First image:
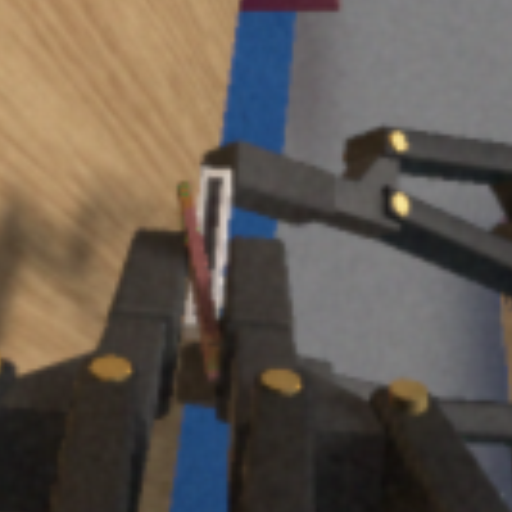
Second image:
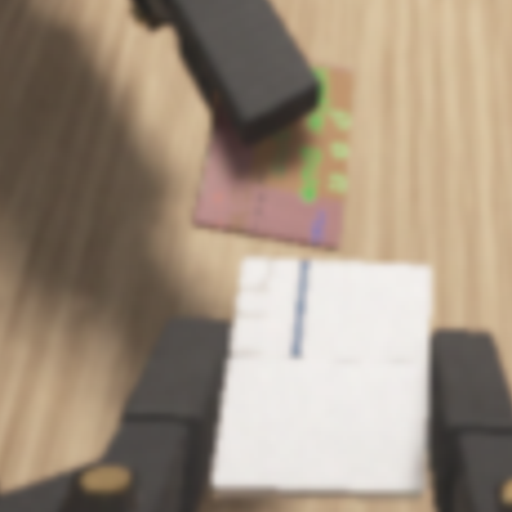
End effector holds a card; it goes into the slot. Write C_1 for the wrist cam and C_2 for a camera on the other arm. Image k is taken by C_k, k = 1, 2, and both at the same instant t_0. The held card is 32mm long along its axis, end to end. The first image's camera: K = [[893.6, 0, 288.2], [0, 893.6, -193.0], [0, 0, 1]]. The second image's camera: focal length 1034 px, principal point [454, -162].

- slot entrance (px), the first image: [208, 242]
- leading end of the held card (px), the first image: [199, 303]
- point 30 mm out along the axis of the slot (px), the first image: [209, 194]
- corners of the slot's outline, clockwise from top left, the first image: [207, 175], [223, 177], [210, 316], [192, 315]
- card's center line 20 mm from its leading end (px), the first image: [199, 276]
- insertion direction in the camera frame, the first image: [-0.07, 0.64, 0.76]
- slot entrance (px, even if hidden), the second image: [337, 269]
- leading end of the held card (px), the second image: [267, 238]
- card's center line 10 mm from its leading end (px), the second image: [274, 177]
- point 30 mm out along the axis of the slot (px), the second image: [351, 93]
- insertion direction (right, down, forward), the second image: [-0.01, 0.75, -0.67]
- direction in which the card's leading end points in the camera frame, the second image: [-0.01, 0.75, -0.67]
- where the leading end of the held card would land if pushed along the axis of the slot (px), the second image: [263, 266]
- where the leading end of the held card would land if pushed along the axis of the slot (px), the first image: [199, 308]

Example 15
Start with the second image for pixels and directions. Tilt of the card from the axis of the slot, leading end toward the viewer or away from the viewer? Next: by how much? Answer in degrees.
0°

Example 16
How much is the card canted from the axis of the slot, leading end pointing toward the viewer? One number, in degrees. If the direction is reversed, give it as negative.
0

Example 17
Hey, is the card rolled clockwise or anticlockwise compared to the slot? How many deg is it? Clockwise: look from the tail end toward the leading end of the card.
19° anticlockwise

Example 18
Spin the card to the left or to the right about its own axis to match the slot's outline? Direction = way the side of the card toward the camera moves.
left

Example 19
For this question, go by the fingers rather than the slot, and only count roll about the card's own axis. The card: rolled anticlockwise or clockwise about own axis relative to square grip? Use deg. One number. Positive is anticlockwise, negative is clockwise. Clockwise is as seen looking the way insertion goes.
19
